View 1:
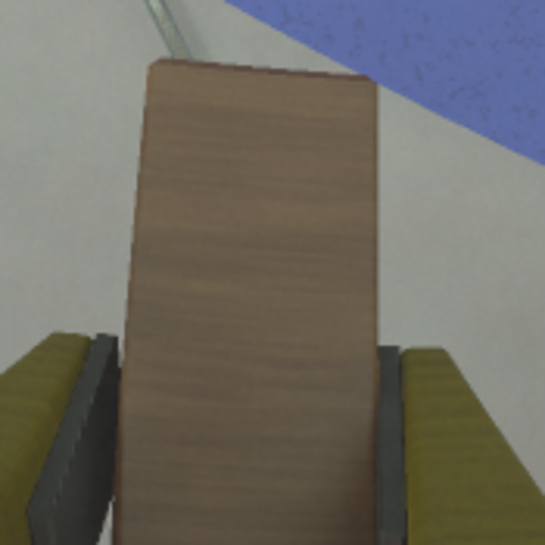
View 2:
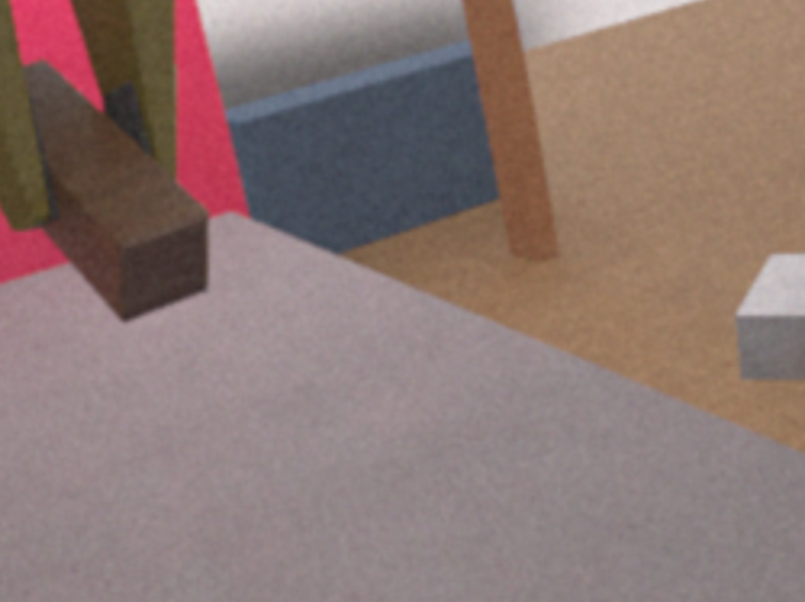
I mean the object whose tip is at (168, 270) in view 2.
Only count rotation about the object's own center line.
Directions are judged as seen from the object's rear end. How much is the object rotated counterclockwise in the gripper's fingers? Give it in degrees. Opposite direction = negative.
-10
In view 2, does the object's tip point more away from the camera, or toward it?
toward
